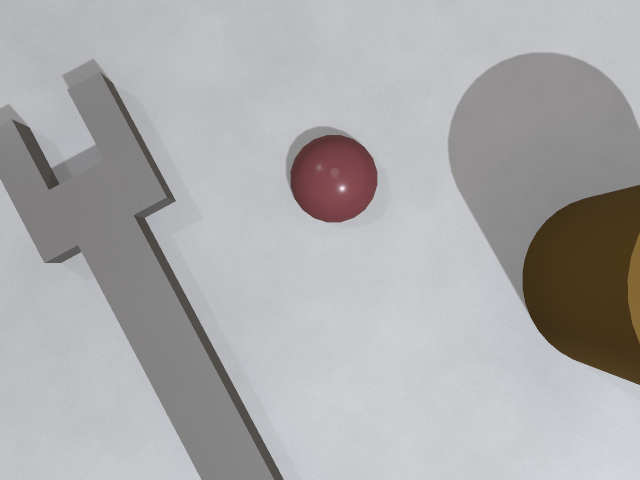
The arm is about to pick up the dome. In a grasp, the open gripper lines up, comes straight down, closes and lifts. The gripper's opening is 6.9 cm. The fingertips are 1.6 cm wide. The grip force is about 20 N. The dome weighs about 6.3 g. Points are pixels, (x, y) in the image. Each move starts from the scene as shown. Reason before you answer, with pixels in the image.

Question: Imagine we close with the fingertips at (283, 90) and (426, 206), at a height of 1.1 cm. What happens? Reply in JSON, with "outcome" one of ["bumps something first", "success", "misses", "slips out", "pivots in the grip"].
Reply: Way in: clear.
The fingers overlap it by 0.6 cm from their tips.
They meet a corner or a slope.
That's too steep for friction to hold.
Answer: {"outcome": "slips out"}

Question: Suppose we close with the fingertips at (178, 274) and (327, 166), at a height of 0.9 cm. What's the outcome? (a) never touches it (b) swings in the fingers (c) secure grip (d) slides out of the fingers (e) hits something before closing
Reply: Way in: a finger hits the dome at (339, 173).
Answer: e
